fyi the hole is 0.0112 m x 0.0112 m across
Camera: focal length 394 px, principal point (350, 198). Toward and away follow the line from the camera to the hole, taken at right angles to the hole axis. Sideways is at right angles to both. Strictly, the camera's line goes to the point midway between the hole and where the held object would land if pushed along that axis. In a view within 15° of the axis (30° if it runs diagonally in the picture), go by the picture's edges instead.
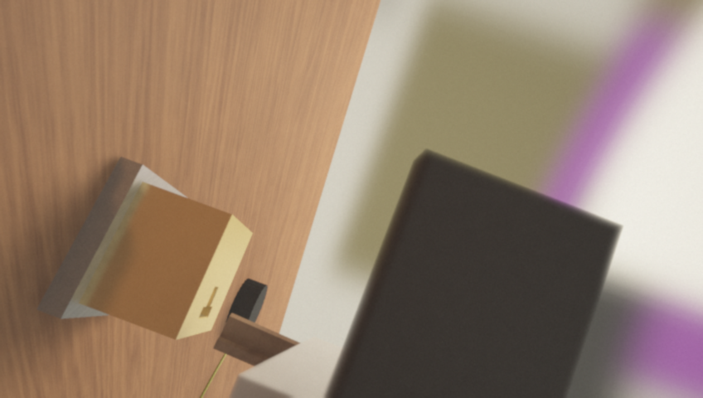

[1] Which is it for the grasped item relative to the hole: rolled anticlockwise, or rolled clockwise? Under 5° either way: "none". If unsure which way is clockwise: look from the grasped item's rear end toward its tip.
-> Anticlockwise
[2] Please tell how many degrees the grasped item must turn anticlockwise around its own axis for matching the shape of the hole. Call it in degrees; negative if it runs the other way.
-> -10
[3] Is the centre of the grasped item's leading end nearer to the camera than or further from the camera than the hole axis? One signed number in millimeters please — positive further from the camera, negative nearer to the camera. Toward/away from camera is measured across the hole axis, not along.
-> -5.3
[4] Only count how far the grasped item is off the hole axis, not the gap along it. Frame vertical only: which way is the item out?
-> Toward the bottom
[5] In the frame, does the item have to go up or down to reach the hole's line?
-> It has to go up in the frame.
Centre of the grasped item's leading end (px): (223, 328)
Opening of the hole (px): (210, 302)
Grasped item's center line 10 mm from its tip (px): (250, 340)
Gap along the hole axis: 9.7 mm
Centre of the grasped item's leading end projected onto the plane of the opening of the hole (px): (197, 319)
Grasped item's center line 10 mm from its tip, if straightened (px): (251, 338)
